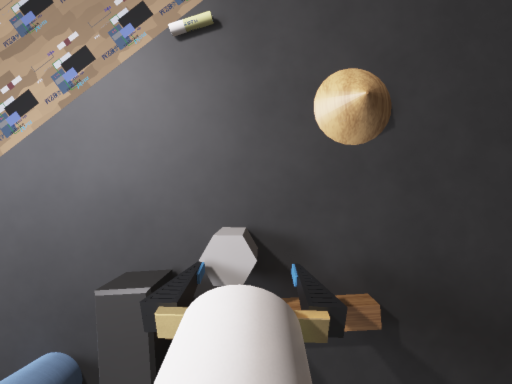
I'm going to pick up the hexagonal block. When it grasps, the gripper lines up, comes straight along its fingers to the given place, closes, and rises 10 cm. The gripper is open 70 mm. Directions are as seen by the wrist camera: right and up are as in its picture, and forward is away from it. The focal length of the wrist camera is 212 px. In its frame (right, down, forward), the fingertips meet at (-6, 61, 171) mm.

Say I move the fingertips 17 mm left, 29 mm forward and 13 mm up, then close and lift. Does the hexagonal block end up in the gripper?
Yes.
